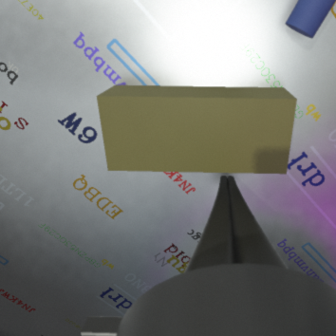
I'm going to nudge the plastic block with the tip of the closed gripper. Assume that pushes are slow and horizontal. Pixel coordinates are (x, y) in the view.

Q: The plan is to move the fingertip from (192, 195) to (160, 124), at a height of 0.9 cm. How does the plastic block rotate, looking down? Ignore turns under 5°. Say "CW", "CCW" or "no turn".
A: CW
